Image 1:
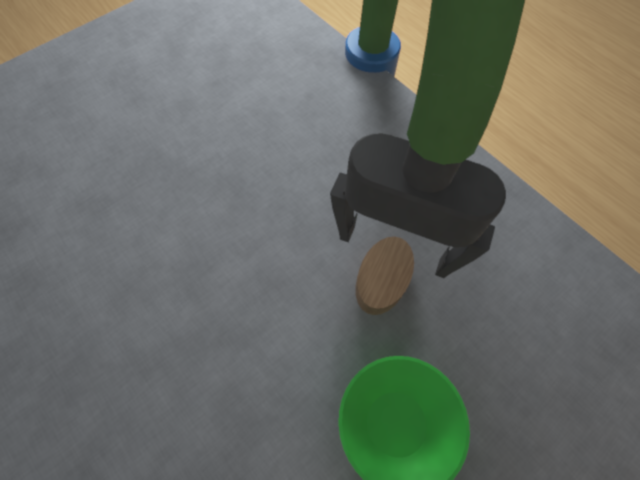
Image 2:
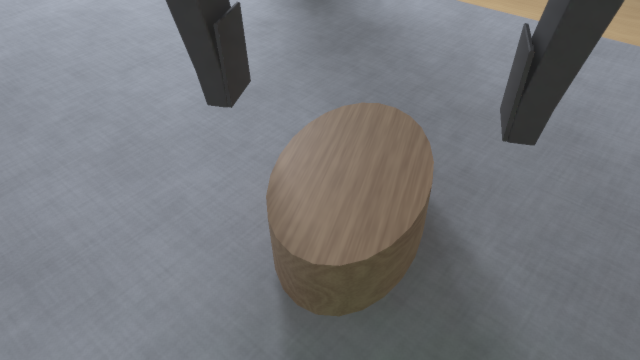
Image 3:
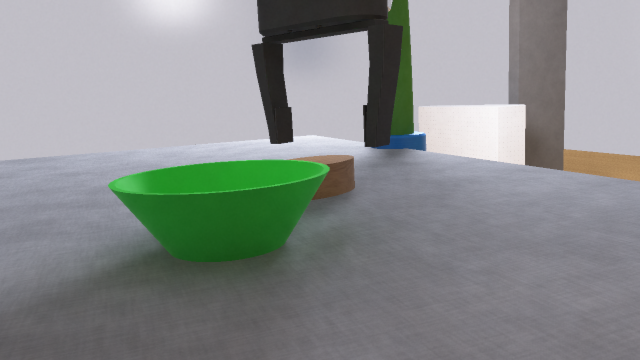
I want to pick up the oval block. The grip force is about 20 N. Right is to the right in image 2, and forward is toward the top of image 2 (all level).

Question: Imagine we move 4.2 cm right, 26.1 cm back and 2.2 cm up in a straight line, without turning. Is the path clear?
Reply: Yes.
